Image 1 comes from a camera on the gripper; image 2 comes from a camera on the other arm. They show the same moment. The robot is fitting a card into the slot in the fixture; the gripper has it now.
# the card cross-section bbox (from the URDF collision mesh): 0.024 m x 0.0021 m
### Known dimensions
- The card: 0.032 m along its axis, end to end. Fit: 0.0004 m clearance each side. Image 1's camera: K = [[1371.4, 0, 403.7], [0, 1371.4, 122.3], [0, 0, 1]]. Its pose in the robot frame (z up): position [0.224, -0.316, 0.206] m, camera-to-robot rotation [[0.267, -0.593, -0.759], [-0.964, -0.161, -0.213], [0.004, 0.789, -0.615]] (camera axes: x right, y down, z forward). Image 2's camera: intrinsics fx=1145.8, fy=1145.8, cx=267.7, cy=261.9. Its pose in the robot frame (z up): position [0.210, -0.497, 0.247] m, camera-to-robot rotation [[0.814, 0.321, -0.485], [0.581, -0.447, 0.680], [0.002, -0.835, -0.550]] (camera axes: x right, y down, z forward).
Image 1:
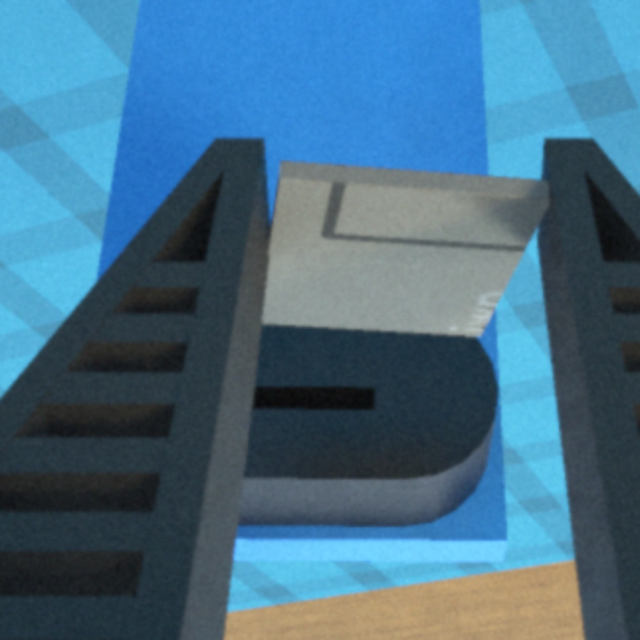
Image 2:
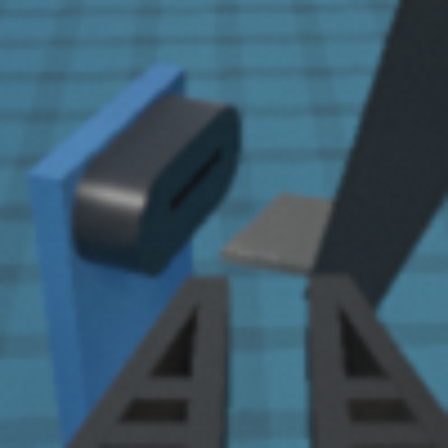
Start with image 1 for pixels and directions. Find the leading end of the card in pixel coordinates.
(370, 321)
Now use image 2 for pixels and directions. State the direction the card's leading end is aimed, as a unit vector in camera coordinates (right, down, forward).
[-0.87, -0.16, 0.46]
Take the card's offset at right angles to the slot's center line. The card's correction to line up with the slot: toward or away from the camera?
Away
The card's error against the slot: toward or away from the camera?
Toward
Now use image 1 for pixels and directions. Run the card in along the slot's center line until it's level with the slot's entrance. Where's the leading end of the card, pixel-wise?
(369, 393)
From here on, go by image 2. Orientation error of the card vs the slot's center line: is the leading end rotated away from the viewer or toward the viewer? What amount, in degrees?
10° away
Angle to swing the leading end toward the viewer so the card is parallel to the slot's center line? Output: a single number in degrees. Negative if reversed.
+10
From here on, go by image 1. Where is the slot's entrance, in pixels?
(268, 397)
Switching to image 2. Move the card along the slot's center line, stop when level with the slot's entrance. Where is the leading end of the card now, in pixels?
(172, 208)
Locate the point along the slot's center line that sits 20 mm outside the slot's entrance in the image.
(289, 196)
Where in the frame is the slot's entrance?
(197, 178)
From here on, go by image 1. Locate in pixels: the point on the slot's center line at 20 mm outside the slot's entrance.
(258, 310)
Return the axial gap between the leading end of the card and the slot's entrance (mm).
16.8
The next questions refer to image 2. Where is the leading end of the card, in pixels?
(252, 225)
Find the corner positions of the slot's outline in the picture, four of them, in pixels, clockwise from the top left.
(221, 145), (221, 157), (171, 213), (170, 200)
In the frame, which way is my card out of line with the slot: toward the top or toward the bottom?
bottom
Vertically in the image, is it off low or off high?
Low
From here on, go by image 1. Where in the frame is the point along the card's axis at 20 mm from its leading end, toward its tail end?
(397, 239)
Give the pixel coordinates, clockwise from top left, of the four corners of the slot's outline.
(162, 385), (375, 387), (375, 410), (160, 408)
